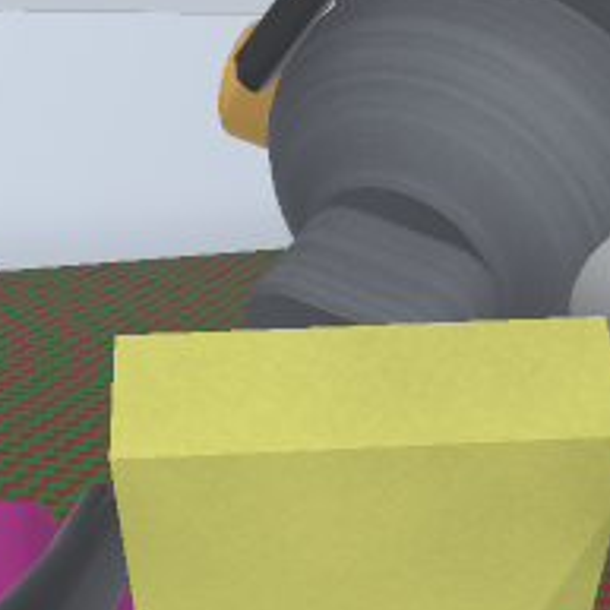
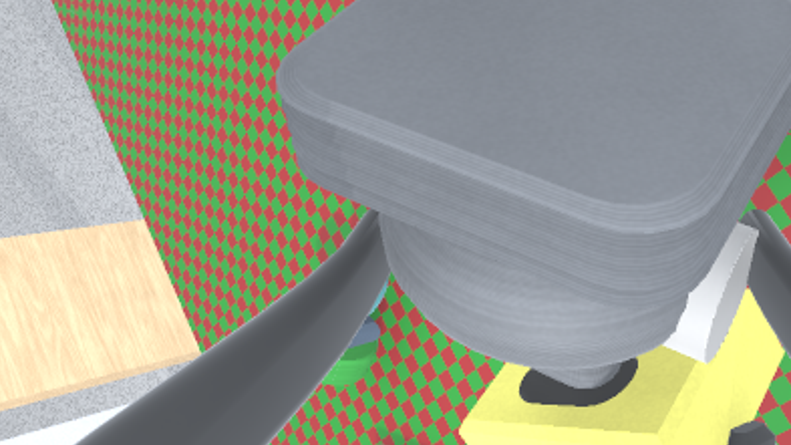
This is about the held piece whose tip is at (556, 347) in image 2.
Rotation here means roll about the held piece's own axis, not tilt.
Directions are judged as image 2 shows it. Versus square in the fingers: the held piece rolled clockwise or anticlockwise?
clockwise
